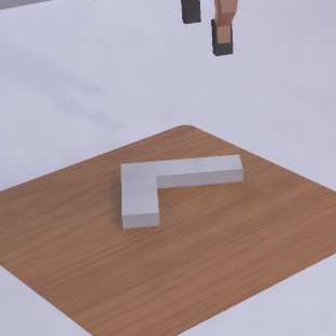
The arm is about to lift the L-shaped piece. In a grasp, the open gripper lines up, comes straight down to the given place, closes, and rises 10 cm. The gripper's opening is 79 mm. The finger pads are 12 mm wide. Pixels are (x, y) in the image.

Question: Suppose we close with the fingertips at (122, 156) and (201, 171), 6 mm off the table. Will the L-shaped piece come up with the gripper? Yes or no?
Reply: No
